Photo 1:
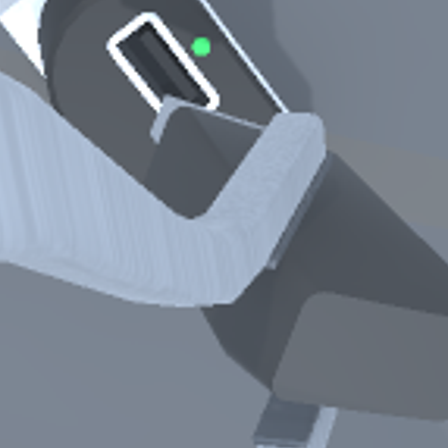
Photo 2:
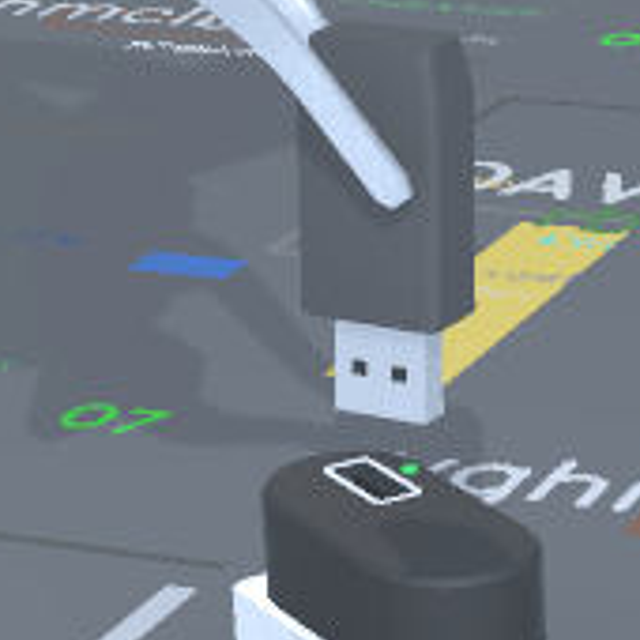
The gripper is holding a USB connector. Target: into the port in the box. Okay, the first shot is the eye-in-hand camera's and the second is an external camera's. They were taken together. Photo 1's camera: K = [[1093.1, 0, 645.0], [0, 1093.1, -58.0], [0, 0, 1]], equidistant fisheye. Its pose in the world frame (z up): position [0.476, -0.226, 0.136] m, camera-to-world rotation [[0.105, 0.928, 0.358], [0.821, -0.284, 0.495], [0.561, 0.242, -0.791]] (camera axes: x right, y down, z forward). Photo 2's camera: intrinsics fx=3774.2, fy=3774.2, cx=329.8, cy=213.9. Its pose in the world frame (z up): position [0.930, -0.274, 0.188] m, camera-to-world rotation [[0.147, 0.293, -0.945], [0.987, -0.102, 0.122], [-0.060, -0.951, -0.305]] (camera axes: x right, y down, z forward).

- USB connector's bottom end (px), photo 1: (208, 130)
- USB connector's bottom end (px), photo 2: (389, 412)

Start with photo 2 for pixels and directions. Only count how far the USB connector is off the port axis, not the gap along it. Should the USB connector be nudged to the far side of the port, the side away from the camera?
Yes

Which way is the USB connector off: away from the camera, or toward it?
toward
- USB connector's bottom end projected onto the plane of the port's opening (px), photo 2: (394, 489)
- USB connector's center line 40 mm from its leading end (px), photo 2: (385, 75)

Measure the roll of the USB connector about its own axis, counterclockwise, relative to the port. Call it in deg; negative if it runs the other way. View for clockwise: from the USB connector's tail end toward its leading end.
31
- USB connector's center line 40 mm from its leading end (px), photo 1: (358, 327)

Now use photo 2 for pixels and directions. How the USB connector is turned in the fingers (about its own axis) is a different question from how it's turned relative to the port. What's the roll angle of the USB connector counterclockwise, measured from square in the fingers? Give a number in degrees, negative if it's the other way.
-29
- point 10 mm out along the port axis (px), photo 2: (367, 400)

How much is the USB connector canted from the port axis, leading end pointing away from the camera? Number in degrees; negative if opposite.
-1
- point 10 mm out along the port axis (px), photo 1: (181, 108)
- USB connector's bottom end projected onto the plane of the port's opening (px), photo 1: (190, 96)

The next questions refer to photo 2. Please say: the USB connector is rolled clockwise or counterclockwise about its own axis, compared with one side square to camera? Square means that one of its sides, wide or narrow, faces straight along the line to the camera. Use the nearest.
clockwise
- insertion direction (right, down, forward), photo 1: [-0.56, -0.24, 0.79]

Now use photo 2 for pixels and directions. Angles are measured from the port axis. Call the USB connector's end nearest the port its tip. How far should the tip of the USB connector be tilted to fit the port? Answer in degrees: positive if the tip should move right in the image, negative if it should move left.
+3°
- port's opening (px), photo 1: (164, 73)
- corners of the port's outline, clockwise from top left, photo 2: (329, 469), (364, 460), (415, 492), (379, 501)
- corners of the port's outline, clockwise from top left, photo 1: (114, 45), (148, 18), (212, 101), (179, 126)
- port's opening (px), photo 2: (371, 480)
